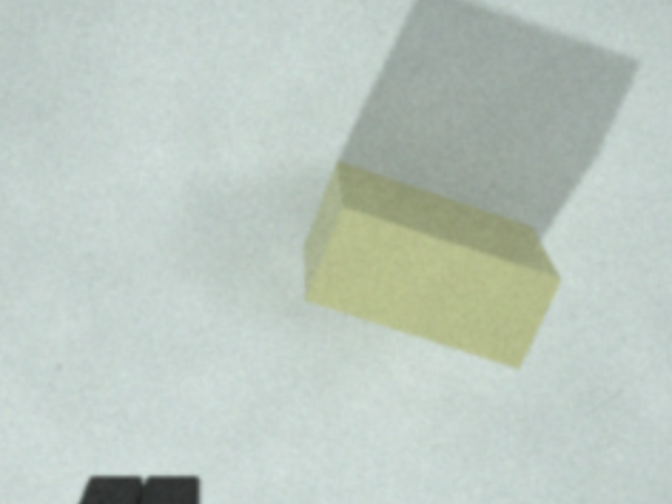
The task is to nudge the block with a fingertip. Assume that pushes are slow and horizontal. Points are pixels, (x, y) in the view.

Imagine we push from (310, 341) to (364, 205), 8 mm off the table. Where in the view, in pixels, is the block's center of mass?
(425, 261)

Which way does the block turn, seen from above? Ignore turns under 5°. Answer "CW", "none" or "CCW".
CW
